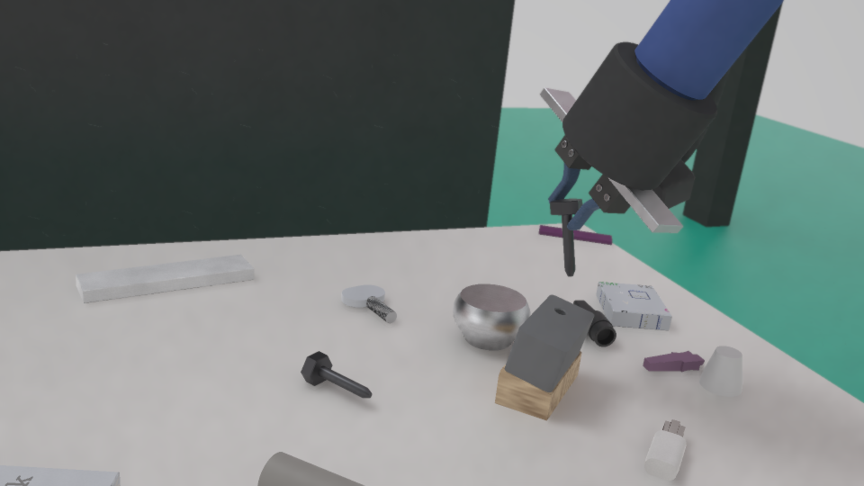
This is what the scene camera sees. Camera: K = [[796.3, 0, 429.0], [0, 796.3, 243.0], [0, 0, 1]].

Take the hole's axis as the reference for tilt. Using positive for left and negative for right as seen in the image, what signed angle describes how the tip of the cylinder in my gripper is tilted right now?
-24°
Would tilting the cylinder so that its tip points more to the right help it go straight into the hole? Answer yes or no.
no
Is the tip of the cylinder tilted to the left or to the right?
The tip is tilted to the right.
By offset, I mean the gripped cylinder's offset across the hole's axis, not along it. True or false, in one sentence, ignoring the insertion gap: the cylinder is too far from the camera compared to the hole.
True, it is too far from the camera.
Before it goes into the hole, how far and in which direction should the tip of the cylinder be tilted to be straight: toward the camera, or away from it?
12° away from the camera
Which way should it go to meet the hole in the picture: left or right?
Right
